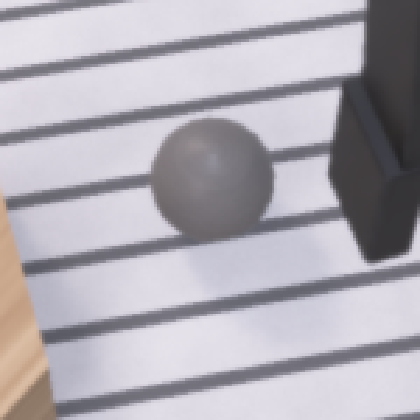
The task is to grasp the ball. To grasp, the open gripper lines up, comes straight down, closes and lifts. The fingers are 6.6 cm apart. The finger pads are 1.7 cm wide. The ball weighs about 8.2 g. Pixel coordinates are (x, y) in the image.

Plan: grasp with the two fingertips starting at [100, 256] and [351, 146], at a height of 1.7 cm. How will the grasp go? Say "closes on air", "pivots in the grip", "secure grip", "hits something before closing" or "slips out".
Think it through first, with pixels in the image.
Way in: clear.
The fingers overlap it by 1.3 cm from their tips.
Width at the pads: 2.8 cm
Once gripped, the pads press on it about 10° from head-on.
Weight: about 8.2 g
Center of mass: [212, 179], 0.6 cm horizontally from the middle of where it's gripped
The pads can hold that.
Answer: secure grip
